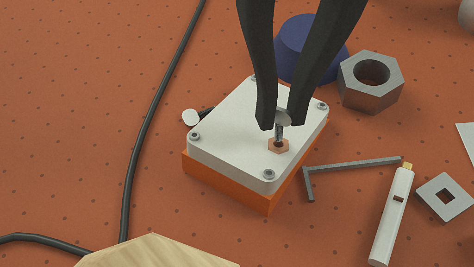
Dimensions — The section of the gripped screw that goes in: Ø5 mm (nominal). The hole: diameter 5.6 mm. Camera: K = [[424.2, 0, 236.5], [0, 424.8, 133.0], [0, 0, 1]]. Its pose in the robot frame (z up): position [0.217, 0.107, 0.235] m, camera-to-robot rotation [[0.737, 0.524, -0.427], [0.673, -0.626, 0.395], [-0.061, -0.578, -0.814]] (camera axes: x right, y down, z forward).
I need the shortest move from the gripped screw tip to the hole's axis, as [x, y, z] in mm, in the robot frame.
[1.2, -0.8, 0.2]
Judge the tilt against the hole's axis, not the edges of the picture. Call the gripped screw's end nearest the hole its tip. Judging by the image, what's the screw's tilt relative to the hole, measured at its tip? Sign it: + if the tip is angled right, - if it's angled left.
4°
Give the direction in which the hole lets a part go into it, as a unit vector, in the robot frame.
[0.04, -0.21, -0.98]
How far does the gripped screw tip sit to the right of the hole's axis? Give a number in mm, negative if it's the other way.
-0.6
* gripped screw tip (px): [278, 139]
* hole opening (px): [278, 143]
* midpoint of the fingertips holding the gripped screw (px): [279, 122]
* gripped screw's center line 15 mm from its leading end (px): [279, 120]
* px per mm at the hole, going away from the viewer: 1.2
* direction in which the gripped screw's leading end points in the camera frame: [0.02, 0.70, 0.71]
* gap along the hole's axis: 2.4 mm
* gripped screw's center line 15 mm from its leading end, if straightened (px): [281, 120]
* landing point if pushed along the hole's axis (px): [277, 141]
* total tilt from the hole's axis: 5°
